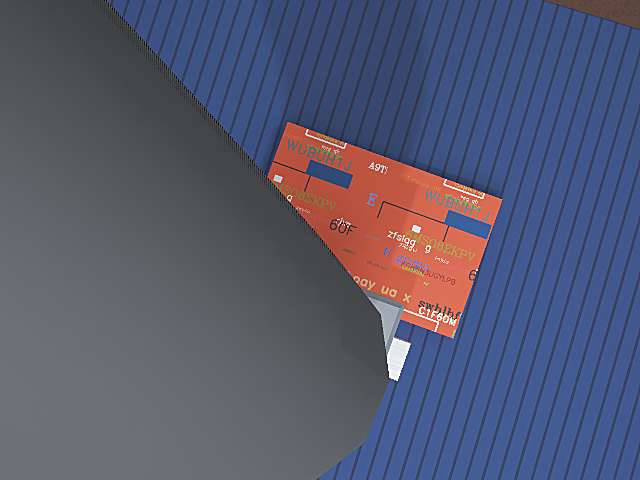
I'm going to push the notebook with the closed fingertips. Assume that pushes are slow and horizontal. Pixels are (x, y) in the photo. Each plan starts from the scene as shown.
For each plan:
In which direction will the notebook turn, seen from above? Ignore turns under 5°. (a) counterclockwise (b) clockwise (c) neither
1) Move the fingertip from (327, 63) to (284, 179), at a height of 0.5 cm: a
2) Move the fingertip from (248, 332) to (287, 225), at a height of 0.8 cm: b
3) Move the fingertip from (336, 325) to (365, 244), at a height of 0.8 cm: c
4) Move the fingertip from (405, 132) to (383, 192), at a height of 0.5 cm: c
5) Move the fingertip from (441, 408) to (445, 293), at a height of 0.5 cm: a
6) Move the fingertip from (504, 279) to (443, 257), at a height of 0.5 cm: c
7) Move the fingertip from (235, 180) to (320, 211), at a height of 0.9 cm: c
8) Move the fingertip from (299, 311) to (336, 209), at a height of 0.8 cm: b
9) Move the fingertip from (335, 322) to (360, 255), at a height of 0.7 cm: c
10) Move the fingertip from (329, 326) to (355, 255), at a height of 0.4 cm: c
